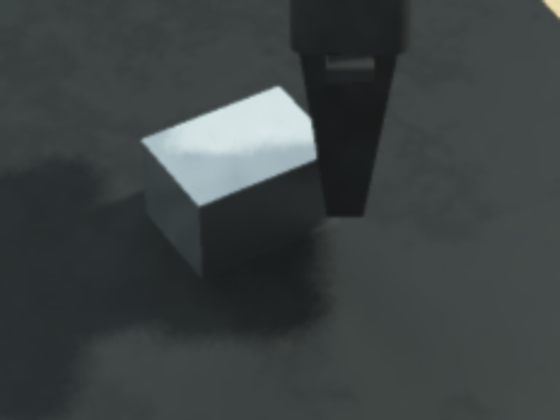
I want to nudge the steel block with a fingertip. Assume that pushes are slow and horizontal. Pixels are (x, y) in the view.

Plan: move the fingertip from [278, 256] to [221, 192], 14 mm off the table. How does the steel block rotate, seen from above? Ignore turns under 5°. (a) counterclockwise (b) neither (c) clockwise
c
